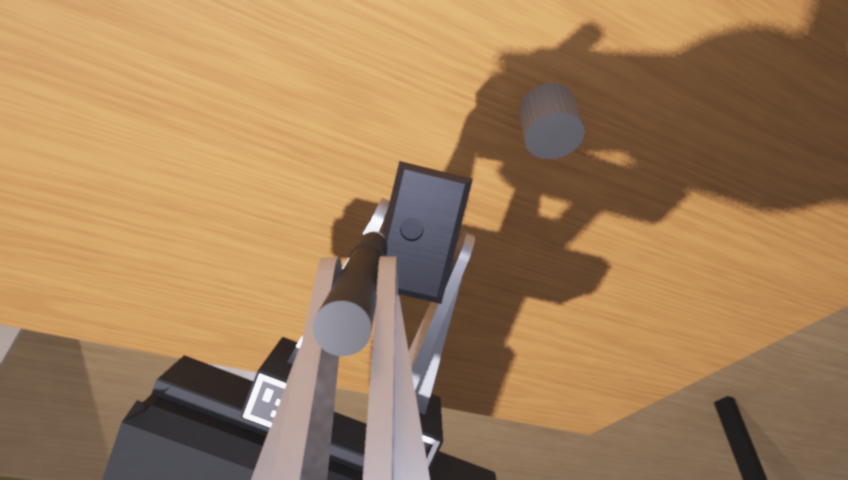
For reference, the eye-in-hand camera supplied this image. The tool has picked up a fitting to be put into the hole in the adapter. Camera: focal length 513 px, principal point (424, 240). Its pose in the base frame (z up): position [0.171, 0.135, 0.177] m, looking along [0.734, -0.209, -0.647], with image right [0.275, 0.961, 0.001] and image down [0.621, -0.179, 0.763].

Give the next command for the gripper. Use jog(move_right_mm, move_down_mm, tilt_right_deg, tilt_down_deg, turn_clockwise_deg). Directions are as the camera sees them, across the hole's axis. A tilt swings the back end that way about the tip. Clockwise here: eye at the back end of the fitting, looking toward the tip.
jog(9.4, -1.7, 0, -6, 0)

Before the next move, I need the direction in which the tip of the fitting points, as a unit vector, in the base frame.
[0.58, -0.18, -0.79]

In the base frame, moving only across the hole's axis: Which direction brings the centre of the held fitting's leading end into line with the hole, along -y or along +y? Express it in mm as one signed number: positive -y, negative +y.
-9

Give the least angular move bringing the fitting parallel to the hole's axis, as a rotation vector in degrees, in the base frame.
[-2, -6, 0]

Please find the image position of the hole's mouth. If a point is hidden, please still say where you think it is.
(411, 229)

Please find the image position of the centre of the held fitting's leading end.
(374, 241)

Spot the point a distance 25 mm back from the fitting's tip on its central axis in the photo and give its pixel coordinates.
(364, 268)

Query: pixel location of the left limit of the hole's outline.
(400, 229)

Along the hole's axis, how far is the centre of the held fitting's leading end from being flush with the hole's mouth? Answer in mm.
Can't tell exactly when looking along the axis: probably 5 to 20 mm. A side view would settle it.

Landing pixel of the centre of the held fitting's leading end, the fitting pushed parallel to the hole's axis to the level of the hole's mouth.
(378, 235)

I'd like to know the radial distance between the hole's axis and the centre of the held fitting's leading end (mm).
10
